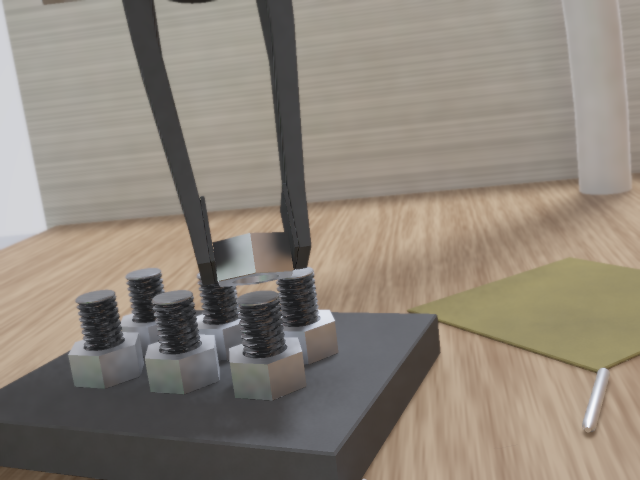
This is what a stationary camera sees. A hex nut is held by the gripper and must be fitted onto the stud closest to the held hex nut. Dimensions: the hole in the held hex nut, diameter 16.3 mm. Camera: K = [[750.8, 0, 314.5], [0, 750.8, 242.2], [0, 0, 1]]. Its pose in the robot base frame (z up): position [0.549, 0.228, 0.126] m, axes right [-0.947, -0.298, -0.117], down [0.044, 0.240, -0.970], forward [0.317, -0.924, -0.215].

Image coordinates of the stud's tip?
(257, 296)

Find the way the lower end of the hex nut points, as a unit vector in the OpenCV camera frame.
[0.15, 0.97, -0.16]

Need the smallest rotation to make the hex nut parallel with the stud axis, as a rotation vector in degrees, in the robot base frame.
[-20, -9, 0]

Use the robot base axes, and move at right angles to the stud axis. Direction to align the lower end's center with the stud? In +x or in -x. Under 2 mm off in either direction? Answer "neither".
+x

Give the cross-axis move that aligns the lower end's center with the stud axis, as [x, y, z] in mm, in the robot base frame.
[2.6, -5.0, 0.0]

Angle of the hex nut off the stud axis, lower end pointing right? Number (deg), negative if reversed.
0

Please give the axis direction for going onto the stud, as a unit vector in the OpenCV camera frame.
[0.12, 0.97, 0.21]

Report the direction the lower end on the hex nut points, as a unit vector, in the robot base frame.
[-0.15, 0.34, -0.93]

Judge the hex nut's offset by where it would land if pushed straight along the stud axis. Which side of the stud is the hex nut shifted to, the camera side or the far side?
The camera side, 6 mm.

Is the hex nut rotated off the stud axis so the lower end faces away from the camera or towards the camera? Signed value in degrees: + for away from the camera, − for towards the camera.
-22

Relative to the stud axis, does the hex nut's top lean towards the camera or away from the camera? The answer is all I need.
Away

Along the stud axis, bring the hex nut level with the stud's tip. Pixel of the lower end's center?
(259, 300)
